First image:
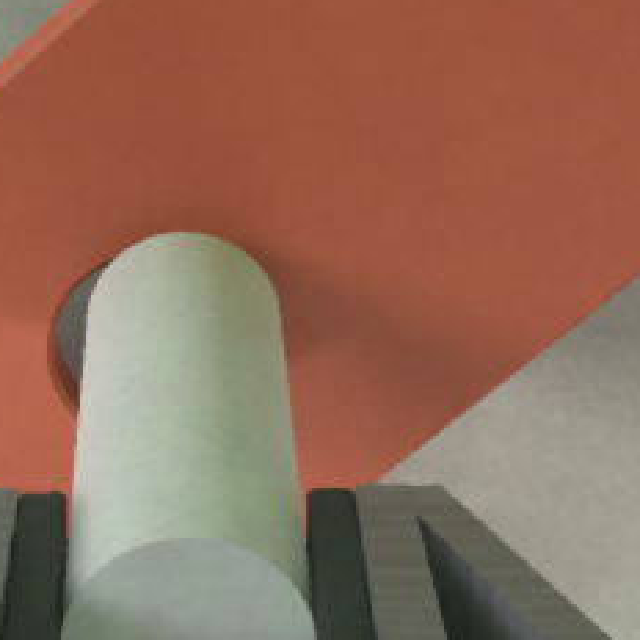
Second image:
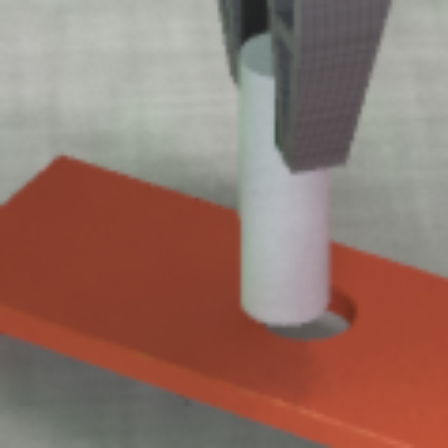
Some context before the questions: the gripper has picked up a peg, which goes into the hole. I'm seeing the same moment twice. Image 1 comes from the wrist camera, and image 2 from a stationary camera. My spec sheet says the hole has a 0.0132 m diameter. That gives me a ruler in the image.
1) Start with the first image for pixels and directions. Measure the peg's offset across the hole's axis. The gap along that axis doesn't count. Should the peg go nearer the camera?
No
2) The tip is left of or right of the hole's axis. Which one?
right
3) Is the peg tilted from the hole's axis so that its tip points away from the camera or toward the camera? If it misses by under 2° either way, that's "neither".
neither
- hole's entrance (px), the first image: [155, 352]
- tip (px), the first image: [183, 322]
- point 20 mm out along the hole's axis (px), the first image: [153, 499]
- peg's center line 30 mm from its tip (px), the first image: [187, 556]
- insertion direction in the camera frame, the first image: [0.00, -0.37, 0.93]
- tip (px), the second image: [284, 299]
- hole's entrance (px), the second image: [307, 310]
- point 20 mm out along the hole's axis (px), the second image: [308, 188]
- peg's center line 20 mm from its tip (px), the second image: [285, 176]
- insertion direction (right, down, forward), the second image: [-0.04, 0.86, 0.51]
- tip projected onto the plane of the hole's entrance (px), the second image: [284, 306]
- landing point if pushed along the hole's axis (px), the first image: [183, 314]
